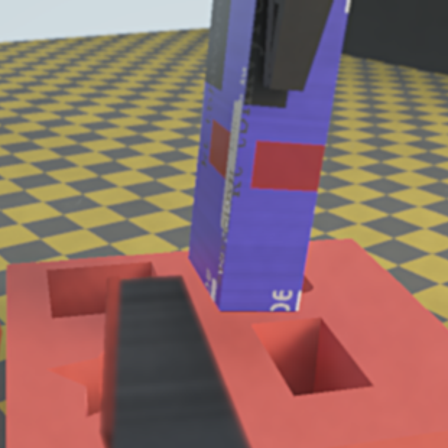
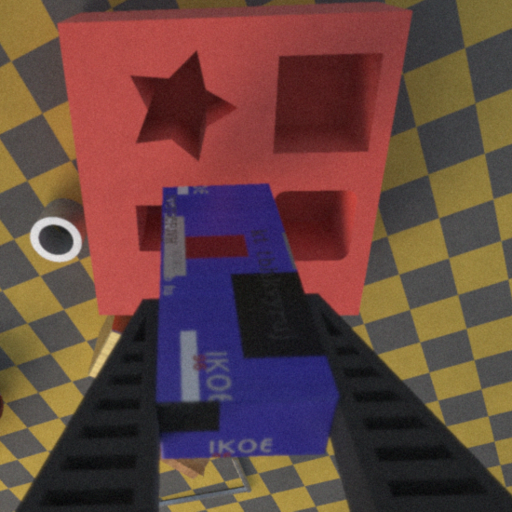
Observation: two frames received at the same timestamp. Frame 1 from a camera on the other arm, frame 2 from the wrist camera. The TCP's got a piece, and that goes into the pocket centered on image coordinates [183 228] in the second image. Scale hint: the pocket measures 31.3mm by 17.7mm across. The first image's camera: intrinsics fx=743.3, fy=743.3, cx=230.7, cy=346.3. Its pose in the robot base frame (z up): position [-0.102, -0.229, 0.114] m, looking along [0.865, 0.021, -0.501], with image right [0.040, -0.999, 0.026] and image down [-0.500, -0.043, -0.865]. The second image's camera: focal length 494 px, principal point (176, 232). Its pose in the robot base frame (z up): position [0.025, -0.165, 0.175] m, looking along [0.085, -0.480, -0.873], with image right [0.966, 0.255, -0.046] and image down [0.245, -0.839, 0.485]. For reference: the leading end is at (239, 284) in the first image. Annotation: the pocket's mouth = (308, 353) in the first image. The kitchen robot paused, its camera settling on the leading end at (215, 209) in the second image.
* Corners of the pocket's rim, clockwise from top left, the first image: (250, 324), (321, 317), (374, 386), (293, 396)
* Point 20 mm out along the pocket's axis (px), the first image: (316, 270)
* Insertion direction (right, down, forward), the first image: [-0.03, 0.87, 0.50]
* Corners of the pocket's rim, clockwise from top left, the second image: (135, 205), (231, 204), (230, 250), (139, 251)
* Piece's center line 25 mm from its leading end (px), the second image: (222, 261)
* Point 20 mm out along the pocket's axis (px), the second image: (181, 260)
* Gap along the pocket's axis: 13.3 mm
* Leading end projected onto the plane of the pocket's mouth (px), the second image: (214, 190)
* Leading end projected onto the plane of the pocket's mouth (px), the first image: (237, 337)
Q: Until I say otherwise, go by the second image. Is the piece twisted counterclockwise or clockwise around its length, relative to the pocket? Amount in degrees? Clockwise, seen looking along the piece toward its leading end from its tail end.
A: 0 degrees
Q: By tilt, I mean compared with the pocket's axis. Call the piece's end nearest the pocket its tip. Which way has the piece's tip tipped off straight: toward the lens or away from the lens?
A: Toward the lens, by 6°.
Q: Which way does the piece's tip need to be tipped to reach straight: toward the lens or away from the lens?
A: Away from the lens, by 6°.
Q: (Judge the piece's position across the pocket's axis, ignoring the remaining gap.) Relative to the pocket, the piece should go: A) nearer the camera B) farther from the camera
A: B
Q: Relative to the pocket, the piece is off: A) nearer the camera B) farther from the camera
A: A
